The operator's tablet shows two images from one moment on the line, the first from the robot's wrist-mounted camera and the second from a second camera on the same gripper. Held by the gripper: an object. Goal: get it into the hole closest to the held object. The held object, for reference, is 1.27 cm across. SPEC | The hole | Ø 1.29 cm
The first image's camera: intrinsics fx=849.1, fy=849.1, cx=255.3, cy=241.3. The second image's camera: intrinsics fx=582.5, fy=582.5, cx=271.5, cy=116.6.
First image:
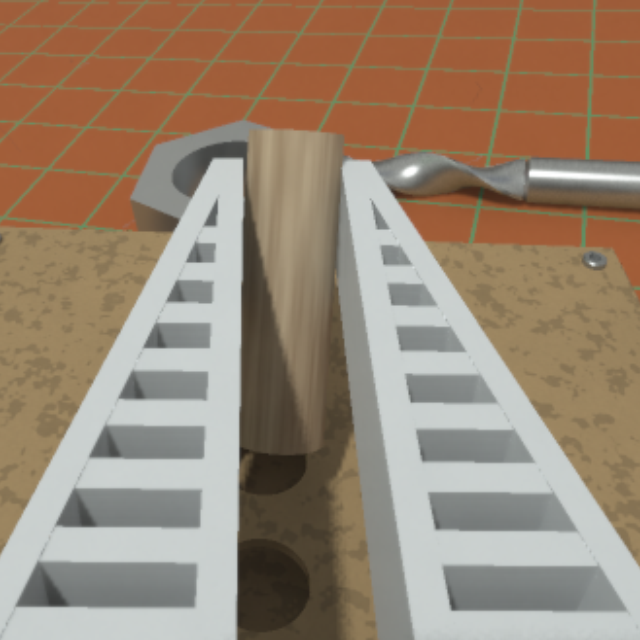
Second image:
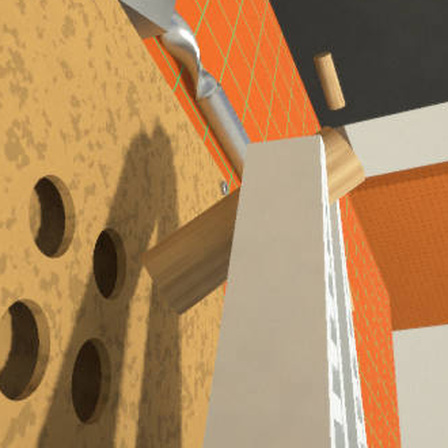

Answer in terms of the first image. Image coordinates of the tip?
(276, 439)
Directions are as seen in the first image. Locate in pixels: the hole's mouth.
(263, 458)
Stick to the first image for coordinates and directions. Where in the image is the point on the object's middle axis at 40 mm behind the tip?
(296, 143)
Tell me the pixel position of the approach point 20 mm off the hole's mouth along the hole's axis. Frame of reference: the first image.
(267, 360)
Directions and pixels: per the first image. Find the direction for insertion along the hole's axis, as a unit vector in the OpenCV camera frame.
[-0.02, 0.80, 0.60]
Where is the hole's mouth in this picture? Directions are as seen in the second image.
(110, 263)
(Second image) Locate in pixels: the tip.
(160, 285)
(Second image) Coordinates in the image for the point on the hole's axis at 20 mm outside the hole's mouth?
(215, 251)
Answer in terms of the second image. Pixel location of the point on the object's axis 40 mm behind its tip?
(338, 157)
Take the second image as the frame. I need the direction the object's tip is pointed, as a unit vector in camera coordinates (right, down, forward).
[-0.81, 0.55, -0.20]
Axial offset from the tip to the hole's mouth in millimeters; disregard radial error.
9.5 mm
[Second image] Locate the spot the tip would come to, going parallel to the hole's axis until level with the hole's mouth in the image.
(111, 290)
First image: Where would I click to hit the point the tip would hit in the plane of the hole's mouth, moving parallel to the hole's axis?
(274, 483)
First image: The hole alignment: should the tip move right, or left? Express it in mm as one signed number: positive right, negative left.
-1.8
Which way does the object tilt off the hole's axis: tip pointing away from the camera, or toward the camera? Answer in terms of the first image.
Toward
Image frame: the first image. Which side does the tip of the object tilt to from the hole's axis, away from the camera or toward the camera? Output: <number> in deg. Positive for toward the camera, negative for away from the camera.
33
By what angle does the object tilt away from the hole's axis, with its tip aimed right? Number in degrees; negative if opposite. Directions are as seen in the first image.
-1
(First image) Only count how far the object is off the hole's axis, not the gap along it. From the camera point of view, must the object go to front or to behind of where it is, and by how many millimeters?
To behind, 4.4 mm
